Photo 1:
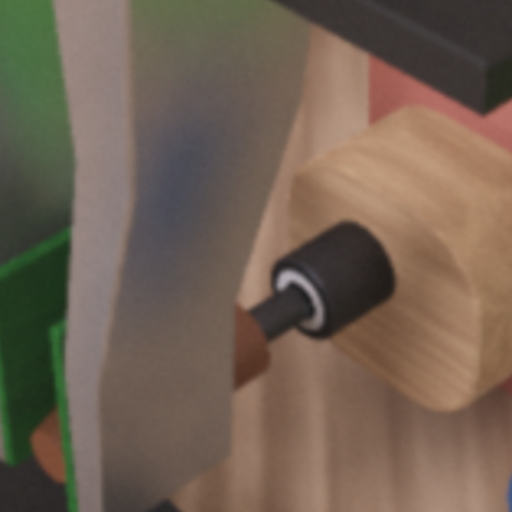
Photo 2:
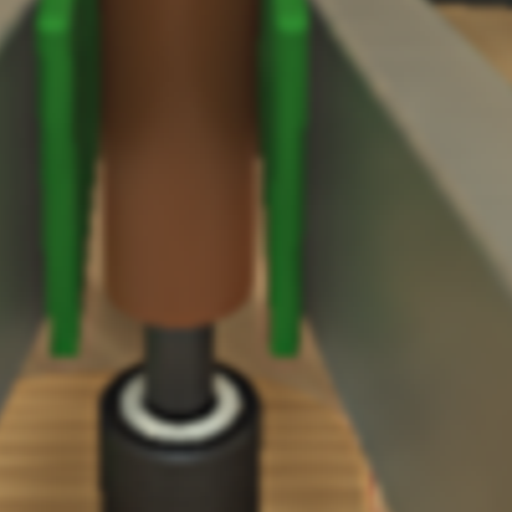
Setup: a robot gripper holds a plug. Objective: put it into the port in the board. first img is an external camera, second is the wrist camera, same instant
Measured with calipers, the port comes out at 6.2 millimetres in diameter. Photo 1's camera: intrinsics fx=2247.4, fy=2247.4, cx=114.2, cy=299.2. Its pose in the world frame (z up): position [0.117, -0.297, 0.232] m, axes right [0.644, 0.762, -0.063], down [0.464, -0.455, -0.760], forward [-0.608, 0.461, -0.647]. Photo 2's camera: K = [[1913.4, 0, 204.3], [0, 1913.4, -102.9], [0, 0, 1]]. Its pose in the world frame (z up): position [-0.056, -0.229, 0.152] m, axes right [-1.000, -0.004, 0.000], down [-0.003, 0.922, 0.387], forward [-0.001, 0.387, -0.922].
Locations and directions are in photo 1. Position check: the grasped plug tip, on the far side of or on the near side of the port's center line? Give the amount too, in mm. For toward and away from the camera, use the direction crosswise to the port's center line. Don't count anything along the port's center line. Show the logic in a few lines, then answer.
Photo 1: tip at (300, 300), port at (300, 300)
Photo 2: tip at (178, 401), port at (179, 401)
Let g be the gap along the axis, d the offset away from photo 1's camera, and s the offset downward in photo 1
s ≈ 0.0 mm
In photo 1 it looks 0.0 mm out along the axis: 0.85 g + 0.52 d = 0.0
In photo 2 it looks -0.1 mm across the axis (right is positive): 0.66 d - 0.75 s = -0.1
Solving: g = 0.1 mm, d = -0.2 mm
Answer: 0.2 mm to the near side
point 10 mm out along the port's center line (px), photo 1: (247, 334)
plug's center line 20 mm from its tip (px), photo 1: (191, 368)
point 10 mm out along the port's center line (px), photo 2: (179, 293)
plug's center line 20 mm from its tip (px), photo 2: (179, 179)
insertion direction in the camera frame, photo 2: [0.00, 0.92, 0.39]
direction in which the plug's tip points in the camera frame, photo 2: [-0.01, 0.92, 0.39]
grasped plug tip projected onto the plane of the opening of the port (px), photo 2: (178, 403)
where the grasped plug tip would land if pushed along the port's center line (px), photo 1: (301, 300)
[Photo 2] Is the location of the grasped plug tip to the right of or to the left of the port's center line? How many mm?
0.1 mm left
